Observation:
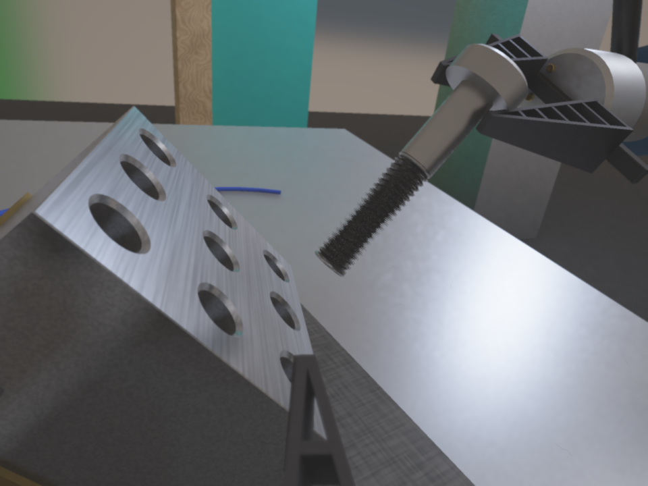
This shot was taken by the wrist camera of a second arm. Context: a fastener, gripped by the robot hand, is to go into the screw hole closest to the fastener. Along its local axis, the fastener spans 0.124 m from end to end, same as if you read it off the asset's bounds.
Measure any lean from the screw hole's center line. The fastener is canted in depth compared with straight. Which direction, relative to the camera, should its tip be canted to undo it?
Away from the camera
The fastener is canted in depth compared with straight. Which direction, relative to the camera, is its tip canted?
Toward the camera
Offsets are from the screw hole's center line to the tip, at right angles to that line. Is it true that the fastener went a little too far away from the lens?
Yes
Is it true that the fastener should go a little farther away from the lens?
No
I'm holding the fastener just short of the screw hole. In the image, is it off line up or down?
up
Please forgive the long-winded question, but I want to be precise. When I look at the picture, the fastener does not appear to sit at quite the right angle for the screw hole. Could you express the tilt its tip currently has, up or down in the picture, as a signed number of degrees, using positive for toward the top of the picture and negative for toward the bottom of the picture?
-12°
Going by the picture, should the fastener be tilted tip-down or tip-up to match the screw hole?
tip-up
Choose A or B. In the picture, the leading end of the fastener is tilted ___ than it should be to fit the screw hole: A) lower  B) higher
A
